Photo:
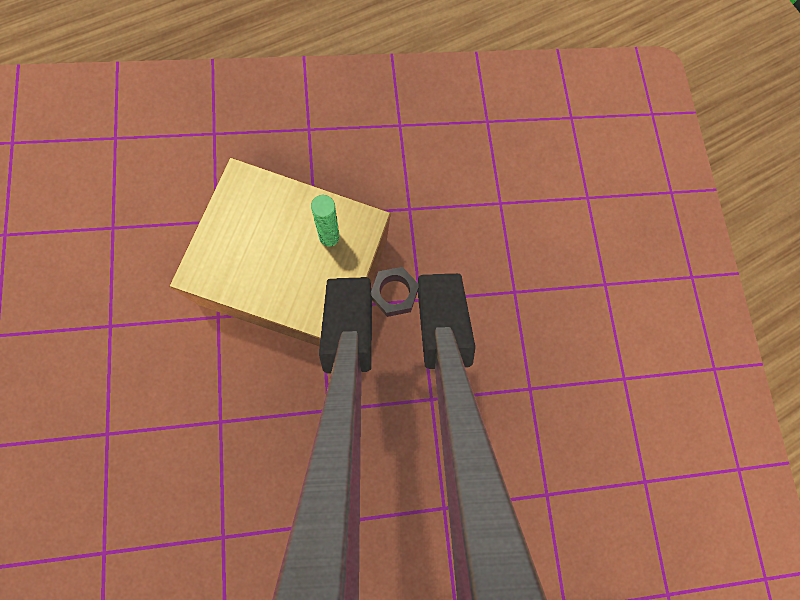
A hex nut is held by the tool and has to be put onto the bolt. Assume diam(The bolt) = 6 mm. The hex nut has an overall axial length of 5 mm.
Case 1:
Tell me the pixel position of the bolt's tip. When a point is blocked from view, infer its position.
[322, 205]
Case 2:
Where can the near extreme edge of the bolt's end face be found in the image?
[323, 216]
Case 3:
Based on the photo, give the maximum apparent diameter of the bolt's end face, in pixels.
24
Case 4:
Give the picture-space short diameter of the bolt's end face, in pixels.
22
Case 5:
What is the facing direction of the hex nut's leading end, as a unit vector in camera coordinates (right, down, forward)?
[0.00, 0.21, 0.98]
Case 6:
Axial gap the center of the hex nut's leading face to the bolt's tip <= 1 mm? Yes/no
yes
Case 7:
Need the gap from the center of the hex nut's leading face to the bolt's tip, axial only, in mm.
1
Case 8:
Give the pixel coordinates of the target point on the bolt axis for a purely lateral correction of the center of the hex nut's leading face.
[322, 204]
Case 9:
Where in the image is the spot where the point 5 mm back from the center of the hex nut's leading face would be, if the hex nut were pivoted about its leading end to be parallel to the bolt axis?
[396, 289]
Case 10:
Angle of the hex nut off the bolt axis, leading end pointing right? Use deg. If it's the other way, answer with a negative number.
4
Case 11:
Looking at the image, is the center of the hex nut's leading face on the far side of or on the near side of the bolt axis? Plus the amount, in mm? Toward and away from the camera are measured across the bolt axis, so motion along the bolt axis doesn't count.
23 mm to the near side
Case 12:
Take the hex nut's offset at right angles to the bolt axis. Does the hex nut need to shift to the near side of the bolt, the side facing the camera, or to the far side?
far
